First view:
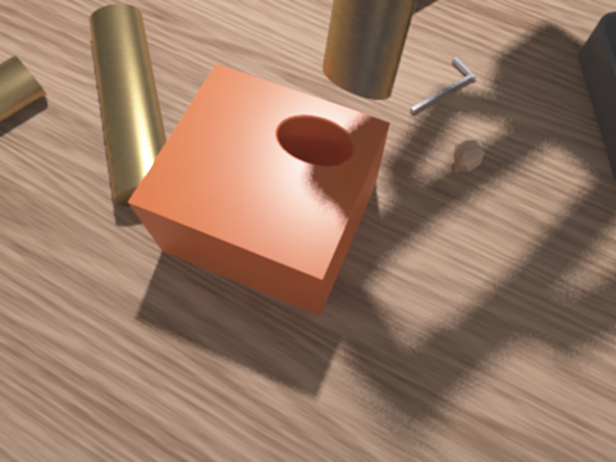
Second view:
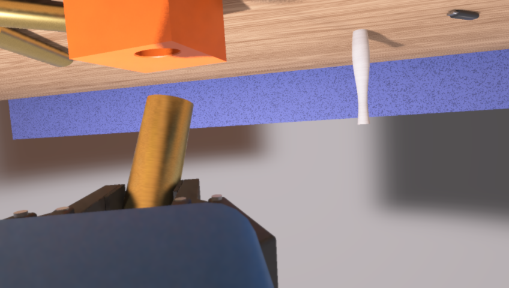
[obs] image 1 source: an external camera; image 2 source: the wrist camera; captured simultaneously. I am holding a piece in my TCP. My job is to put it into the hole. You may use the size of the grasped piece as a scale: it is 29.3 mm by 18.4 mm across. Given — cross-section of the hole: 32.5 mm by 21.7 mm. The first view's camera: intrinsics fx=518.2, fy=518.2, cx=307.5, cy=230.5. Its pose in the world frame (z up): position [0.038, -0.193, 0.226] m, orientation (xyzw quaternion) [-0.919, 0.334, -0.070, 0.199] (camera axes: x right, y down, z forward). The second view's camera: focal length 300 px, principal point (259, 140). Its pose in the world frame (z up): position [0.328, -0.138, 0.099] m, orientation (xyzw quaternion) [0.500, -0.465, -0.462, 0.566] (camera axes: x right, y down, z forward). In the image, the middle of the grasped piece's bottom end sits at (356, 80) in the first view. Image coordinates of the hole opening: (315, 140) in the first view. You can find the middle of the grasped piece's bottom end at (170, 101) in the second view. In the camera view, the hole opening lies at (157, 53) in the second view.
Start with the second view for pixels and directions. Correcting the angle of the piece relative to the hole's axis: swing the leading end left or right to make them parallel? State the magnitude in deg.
left, 15 degrees
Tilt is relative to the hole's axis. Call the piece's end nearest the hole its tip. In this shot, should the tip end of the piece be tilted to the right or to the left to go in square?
It should be tilted to the left.
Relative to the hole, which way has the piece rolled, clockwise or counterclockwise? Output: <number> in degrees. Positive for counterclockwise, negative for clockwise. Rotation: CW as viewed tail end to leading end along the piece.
-27
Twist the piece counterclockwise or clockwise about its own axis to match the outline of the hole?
counterclockwise
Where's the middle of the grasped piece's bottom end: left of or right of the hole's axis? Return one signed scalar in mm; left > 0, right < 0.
-6
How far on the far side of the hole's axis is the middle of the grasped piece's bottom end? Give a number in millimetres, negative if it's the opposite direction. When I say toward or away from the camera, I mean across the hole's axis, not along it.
-13
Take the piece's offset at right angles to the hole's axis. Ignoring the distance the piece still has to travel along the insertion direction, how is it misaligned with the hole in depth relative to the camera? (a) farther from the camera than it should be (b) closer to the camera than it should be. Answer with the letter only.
b
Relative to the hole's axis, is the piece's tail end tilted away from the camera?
no
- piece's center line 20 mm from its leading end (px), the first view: (368, 23)
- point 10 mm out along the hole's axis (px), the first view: (315, 125)
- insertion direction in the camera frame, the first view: [0.00, 0.41, 0.91]
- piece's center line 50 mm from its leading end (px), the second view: (155, 178)
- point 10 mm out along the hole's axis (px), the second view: (159, 68)
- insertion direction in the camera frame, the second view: [-0.07, -1.00, -0.07]
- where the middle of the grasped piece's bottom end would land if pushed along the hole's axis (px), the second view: (166, 48)
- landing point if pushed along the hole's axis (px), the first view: (349, 135)
